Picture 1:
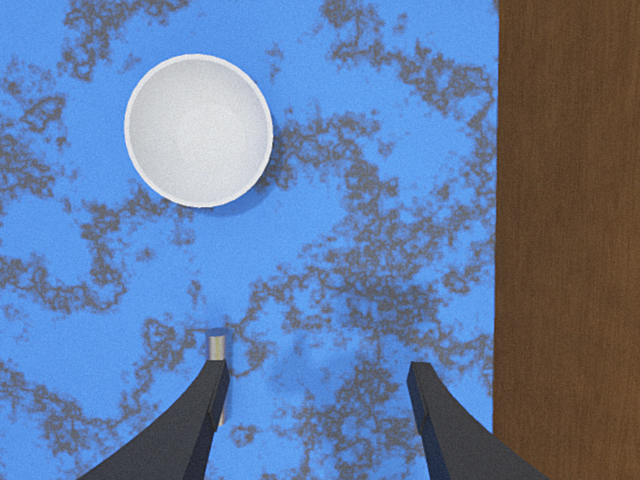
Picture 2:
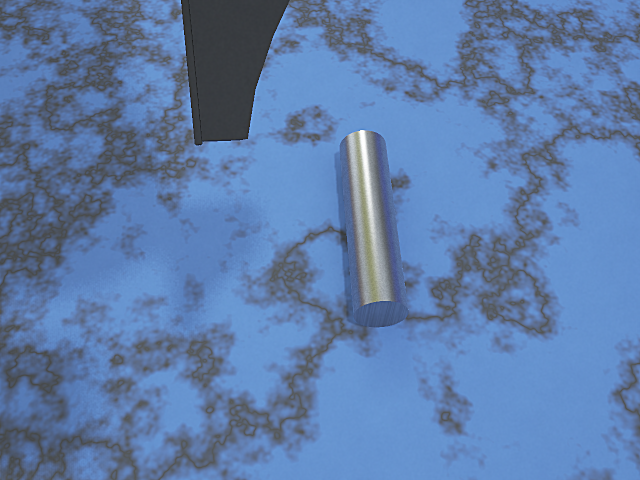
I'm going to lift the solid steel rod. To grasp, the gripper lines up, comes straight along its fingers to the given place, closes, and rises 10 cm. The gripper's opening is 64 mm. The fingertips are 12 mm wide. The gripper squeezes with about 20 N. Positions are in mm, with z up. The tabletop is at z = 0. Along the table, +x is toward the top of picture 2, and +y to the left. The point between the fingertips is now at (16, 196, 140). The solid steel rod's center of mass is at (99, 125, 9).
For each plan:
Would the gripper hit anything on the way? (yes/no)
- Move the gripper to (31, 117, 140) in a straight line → no
